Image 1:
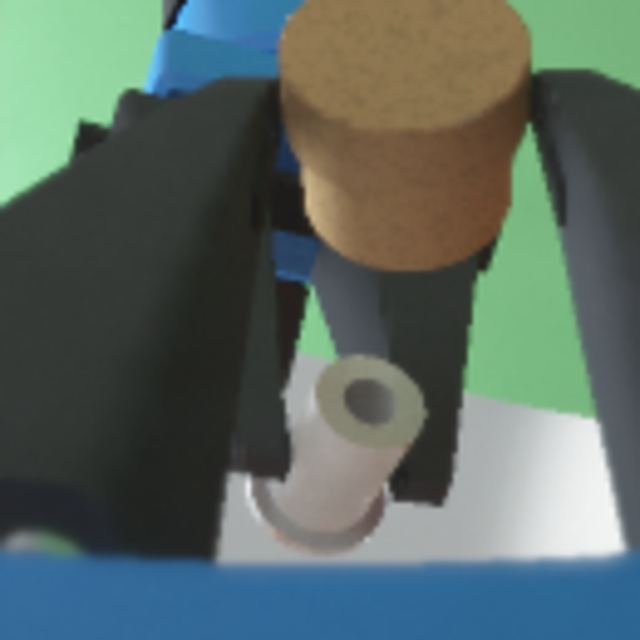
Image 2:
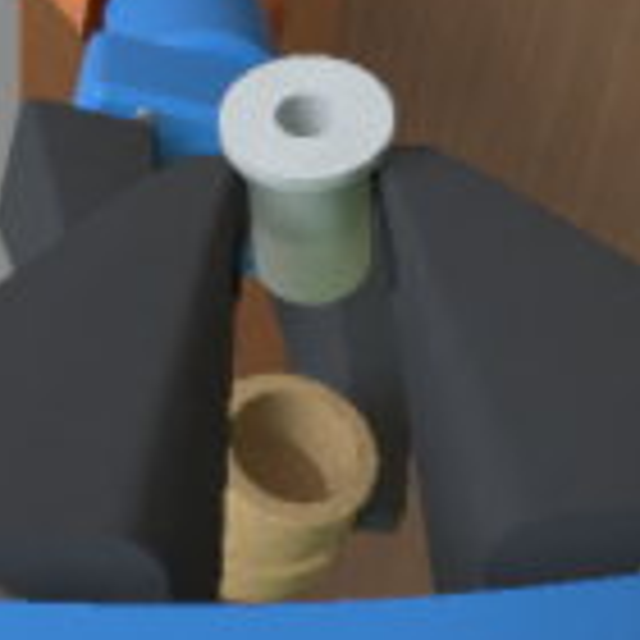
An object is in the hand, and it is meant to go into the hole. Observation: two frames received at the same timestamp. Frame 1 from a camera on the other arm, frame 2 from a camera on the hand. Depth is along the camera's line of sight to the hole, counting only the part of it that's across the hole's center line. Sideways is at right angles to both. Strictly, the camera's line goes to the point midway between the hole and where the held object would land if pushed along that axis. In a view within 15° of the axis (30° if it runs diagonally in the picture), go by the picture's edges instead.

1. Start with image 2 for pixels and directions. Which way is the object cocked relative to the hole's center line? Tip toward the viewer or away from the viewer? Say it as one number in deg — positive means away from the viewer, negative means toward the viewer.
+9
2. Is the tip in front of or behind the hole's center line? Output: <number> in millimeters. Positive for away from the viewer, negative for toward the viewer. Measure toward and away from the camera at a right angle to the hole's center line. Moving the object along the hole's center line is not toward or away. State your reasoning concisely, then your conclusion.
Tip at [312, 258], hole at [293, 445]
Gap along the axis ≈ 25.8 mm
Pushed straight in, it lands at [253, 367]
Its miss has a component of 49.0 px away from the viewer
Scale that way ≈ 5.75 px/mm
Offset = 49.0 / 5.75 = 8.5 mm
So: +8.5
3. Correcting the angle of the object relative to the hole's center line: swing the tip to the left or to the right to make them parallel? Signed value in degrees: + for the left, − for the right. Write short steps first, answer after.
Tip at [312, 258]
20 mm back along its center line: [307, 150]
If it were straight, that would be at [367, 153]
The difference has a component of 53.0 px to the left
At about 8.69 px/mm, that's 53.0 / 8.69 = 6.1 mm
Its tail end leans asin(6.1 / 20) = 18° that way, so its tip points to the right
So: +18
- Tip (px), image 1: [370, 401]
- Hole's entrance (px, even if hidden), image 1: [408, 195]
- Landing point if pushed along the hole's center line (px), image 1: [361, 274]
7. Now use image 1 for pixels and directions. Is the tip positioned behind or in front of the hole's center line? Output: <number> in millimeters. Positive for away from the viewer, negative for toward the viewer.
-12.0
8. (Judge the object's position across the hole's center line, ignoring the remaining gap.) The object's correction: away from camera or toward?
Away from the camera.
